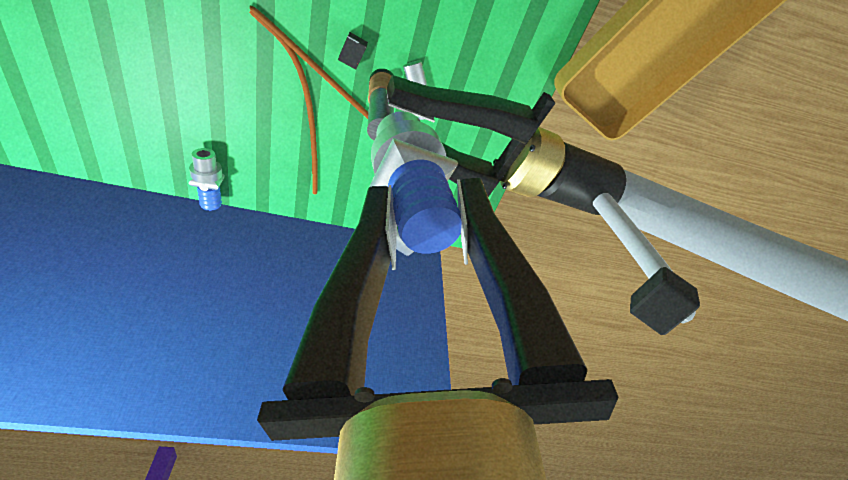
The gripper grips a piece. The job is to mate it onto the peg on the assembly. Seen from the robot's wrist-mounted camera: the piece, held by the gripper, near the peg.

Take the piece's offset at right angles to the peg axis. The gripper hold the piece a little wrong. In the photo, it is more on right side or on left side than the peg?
Right side

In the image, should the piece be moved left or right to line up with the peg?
Left

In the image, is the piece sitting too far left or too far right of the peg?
Right

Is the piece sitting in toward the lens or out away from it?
in

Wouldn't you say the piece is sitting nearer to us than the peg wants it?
Yes

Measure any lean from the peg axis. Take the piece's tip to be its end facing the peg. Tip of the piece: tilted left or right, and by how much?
Left by 9°

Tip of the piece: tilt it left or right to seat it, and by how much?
Right by 9°

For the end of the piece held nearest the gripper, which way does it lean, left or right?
right
